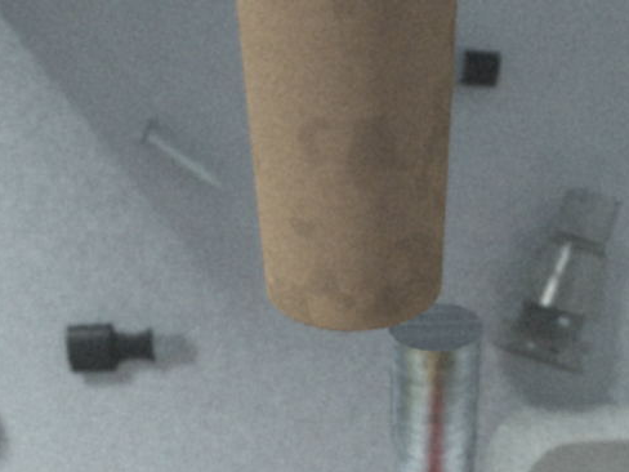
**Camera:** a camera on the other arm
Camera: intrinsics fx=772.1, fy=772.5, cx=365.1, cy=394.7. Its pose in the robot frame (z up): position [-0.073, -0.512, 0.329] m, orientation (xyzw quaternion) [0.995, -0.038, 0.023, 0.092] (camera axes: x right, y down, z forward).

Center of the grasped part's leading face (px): (354, 286)
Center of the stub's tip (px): (435, 325)
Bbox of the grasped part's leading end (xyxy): [267, 246, 441, 333]
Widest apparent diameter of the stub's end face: 94 px
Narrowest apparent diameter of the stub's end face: 49 px
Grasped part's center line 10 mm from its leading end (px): (351, 150)
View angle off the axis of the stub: 59°
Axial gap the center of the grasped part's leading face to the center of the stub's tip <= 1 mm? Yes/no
No
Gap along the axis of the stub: 0.0070 m
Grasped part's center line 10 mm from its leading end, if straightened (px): (346, 149)
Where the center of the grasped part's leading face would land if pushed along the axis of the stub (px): (358, 366)
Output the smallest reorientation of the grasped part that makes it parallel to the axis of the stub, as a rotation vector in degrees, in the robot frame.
[-2, -1, 1]
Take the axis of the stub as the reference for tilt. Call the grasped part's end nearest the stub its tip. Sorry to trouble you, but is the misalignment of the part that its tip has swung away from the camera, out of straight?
Yes
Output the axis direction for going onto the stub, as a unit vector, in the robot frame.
[0.00, -0.90, -0.43]
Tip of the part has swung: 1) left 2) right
1
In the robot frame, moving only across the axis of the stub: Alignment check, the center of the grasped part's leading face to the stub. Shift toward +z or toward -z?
-z
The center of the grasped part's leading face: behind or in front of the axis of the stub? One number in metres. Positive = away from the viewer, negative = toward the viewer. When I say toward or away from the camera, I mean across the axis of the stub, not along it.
-0.0058
